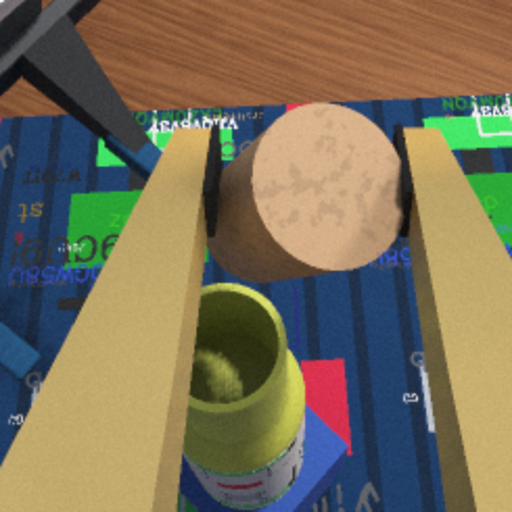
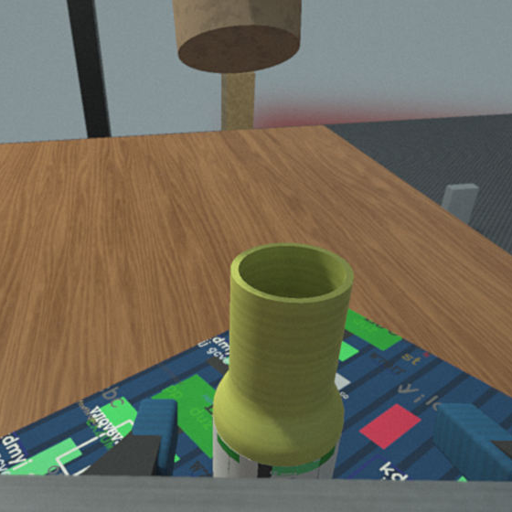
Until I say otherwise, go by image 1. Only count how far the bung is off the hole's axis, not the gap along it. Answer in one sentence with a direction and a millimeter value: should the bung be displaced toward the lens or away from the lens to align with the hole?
It should be displaced 9 mm toward the lens.
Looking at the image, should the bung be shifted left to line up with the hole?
Yes
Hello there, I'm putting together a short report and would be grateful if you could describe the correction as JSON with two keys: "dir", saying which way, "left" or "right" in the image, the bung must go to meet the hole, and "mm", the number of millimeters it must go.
{"dir": "left", "mm": 13}
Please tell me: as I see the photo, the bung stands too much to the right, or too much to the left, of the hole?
Too much to the right
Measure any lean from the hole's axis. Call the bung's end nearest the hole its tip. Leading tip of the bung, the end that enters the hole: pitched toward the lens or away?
Away
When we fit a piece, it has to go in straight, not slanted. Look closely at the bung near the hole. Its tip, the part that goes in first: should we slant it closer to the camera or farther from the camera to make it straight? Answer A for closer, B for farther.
A
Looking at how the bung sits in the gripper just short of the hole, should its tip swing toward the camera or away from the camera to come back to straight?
Its tip should swing 18° toward the camera.
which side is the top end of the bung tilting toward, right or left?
right
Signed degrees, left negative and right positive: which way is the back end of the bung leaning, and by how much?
+20°
